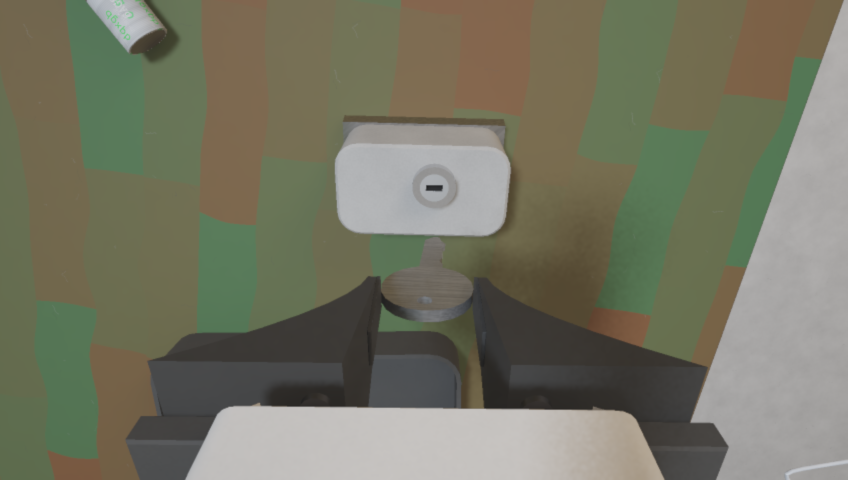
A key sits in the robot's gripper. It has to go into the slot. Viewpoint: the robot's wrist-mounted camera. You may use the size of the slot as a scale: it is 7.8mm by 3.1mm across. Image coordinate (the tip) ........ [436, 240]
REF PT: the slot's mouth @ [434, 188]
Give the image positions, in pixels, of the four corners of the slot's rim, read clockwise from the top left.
[425, 184], [442, 185], [442, 191], [425, 191]
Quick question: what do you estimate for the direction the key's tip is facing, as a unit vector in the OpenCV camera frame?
[0.09, -0.39, 0.92]
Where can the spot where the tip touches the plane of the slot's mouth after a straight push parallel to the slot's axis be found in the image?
[434, 179]
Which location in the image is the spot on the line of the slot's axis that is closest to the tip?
[435, 251]
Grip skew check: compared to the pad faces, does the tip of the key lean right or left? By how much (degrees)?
right, 5°
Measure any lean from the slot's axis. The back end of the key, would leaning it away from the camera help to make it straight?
Yes
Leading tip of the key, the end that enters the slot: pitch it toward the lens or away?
Toward the lens
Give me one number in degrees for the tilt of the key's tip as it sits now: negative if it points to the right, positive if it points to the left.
-5°
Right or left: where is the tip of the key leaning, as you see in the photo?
right
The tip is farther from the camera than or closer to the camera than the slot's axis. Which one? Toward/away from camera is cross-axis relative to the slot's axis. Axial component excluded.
closer
